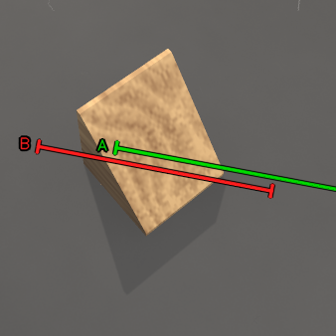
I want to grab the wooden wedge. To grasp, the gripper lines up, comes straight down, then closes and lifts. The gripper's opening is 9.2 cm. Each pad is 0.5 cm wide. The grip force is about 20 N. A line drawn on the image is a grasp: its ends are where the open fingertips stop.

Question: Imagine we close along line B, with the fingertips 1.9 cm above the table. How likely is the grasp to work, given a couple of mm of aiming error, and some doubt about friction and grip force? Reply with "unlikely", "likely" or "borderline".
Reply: unlikely
